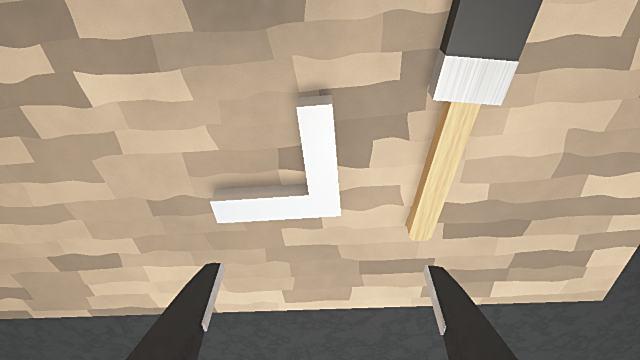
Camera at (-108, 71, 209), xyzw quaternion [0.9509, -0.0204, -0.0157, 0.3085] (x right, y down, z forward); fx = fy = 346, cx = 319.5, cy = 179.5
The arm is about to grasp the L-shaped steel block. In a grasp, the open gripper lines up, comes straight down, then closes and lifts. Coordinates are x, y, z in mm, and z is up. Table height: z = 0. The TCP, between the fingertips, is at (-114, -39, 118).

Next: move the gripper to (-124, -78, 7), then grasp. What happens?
It's held firmly, and lifts cleanly.

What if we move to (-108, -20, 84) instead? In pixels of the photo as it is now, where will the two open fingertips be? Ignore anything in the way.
(246, 178) and (425, 180)

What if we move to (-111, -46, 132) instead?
(225, 308) and (437, 312)

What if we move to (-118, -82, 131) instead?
(228, 353) and (409, 356)

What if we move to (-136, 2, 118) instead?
(134, 187) and (372, 190)

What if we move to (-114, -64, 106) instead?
(241, 281) and (411, 283)

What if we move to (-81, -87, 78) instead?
(314, 266) and (454, 268)

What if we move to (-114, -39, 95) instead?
(236, 226) and (412, 228)
